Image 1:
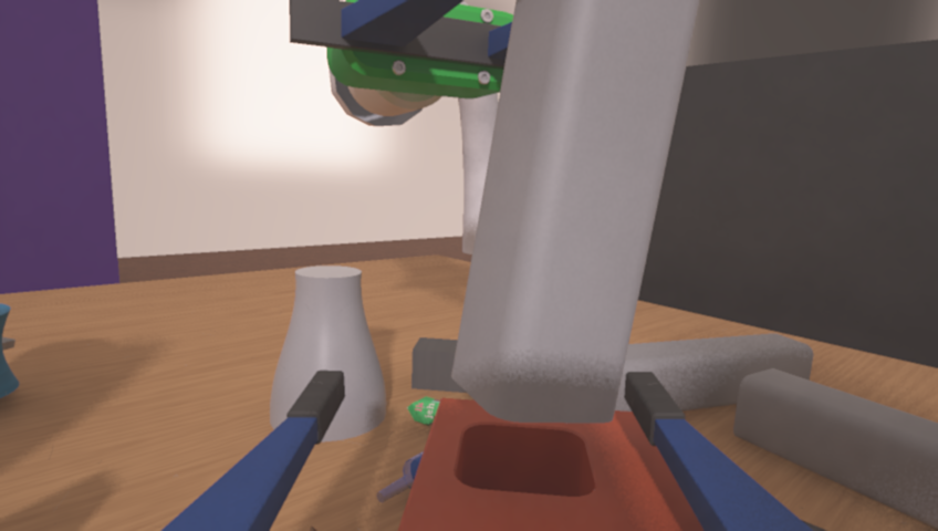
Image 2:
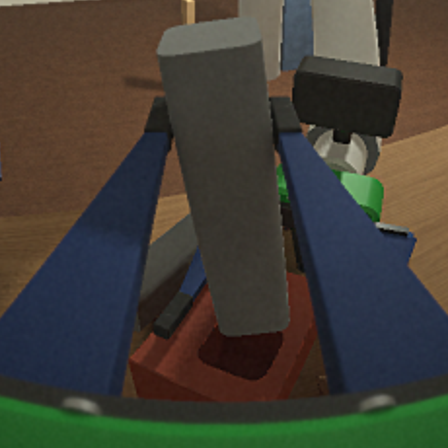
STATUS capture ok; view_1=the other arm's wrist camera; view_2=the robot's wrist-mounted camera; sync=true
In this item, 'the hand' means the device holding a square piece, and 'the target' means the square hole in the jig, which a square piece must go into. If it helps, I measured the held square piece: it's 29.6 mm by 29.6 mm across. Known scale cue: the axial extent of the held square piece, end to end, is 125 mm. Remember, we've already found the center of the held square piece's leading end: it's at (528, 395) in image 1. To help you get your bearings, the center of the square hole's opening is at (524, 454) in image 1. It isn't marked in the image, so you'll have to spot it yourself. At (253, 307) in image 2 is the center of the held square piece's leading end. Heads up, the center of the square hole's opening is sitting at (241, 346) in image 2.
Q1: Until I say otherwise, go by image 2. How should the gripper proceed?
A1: Swing the square piece's back end 8.2° to the right and 2.3° away from the viewer, pivoting on its tip. Twist it 26.5° clockwise, as seen from its back end. Shift the square piece 3.6 mm to the left and 8.4 mm toward the viewer. Then guide it straight in.

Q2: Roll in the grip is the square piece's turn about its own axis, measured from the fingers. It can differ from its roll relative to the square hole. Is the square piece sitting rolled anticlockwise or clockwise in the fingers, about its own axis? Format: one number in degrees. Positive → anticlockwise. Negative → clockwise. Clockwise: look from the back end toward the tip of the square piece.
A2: -0.1
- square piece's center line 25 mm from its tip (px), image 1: (549, 285)
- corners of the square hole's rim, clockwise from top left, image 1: (465, 420), (581, 429), (599, 497), (452, 485)
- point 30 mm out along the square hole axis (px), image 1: (532, 337)
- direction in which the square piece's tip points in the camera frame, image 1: [-0.17, 0.98, 0.11]
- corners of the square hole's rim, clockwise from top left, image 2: (225, 312), (287, 332), (260, 383), (193, 358)
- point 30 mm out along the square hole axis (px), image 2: (244, 306)
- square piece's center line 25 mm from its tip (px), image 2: (247, 271)
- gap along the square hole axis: 19.3 mm
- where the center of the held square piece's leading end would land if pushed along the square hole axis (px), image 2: (251, 332)
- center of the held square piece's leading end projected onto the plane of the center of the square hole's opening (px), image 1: (523, 474)
